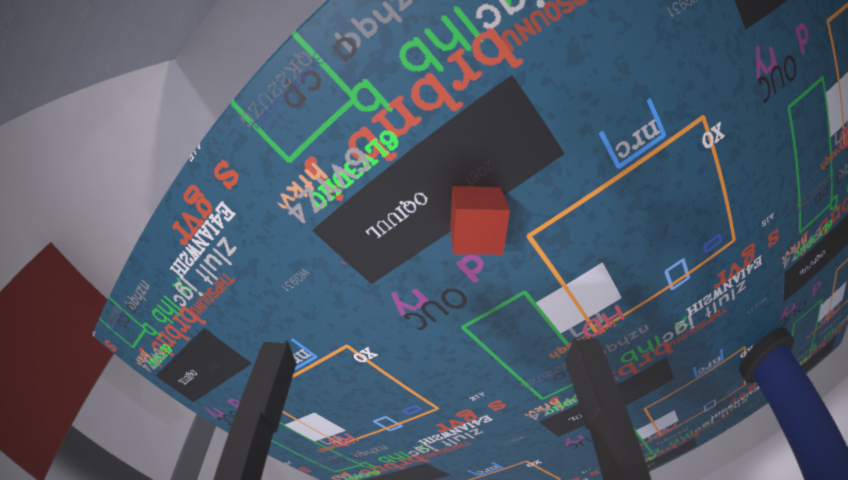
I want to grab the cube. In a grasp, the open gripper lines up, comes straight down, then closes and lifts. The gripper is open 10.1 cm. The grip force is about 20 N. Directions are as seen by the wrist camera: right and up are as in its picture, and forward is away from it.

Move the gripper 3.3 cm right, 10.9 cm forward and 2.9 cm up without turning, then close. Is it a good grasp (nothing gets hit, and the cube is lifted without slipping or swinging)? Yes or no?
No

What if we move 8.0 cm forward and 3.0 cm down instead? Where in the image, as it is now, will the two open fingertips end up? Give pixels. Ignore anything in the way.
(341, 361) and (514, 360)

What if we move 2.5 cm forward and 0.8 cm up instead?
(311, 318) and (548, 316)

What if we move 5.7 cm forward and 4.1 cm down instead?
(333, 393) and (523, 391)

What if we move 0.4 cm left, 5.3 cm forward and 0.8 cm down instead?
(322, 336) and (522, 335)
